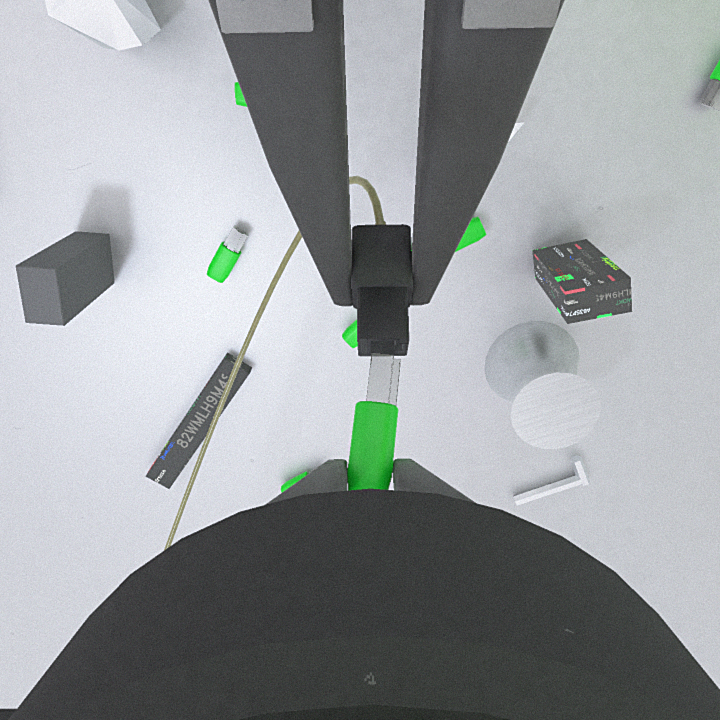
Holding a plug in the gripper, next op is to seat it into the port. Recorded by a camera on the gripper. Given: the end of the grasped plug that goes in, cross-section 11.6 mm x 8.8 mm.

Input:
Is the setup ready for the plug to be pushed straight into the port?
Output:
No. Tilt the plug's rear end 7° right, pivoting on its tip. Shift the plug 5.3 mm closer to the camera. Then push it straight in.
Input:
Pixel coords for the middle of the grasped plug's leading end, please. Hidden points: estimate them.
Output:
(382, 359)
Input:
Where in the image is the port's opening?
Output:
(382, 347)
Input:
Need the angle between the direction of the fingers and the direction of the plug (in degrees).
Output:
62
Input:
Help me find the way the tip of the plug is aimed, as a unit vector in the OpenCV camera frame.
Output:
[0.12, -0.94, 0.31]
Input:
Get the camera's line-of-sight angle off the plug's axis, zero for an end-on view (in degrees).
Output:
72
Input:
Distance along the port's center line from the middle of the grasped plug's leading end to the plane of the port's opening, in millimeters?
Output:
1.8 mm
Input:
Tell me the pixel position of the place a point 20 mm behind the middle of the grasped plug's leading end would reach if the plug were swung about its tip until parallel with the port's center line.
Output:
(383, 425)
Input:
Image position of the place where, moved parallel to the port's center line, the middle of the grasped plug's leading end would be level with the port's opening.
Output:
(382, 353)
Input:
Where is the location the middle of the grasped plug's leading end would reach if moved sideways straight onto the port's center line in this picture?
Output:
(383, 353)
